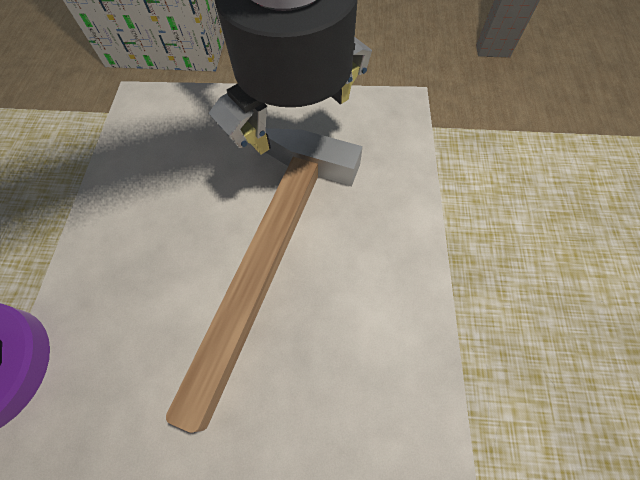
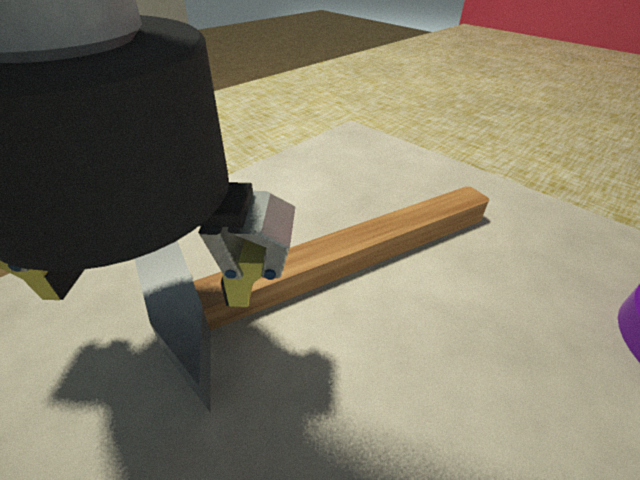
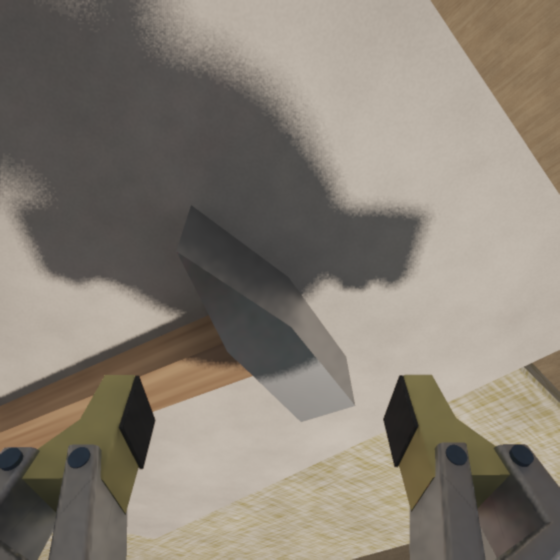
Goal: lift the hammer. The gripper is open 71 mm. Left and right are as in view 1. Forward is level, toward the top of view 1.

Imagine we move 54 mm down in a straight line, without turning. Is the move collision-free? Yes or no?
No
